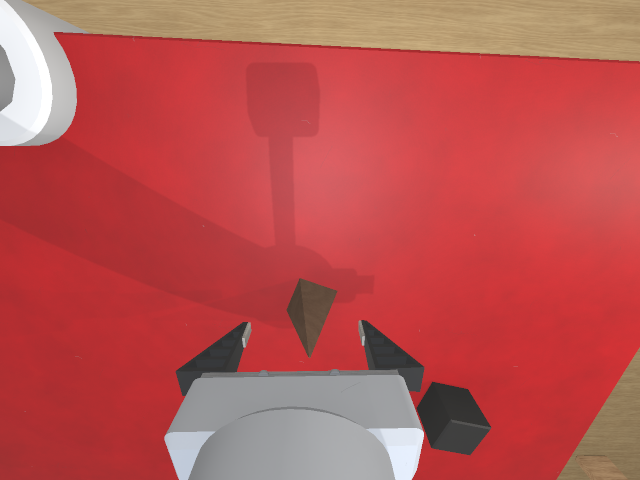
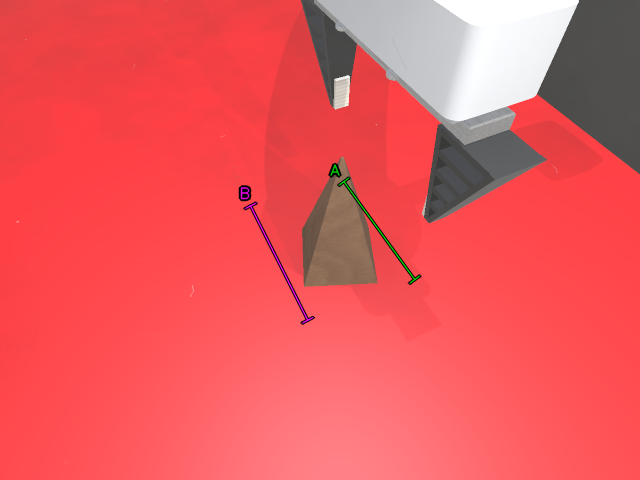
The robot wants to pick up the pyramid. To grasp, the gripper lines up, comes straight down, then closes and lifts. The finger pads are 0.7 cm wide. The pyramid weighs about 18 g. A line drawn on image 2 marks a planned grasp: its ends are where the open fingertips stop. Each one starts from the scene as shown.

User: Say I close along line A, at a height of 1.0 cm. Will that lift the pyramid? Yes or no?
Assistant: No

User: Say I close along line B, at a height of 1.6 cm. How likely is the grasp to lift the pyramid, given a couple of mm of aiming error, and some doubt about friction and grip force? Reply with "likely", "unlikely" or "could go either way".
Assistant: unlikely

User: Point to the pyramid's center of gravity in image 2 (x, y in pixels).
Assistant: (338, 234)
